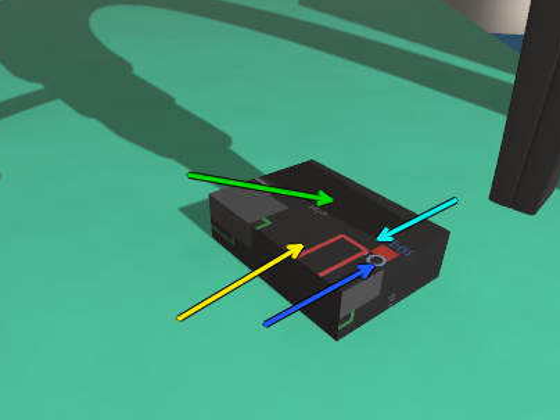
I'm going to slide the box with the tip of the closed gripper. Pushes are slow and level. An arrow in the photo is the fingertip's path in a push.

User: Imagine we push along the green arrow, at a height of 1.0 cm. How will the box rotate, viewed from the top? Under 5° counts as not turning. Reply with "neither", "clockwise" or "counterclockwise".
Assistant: clockwise
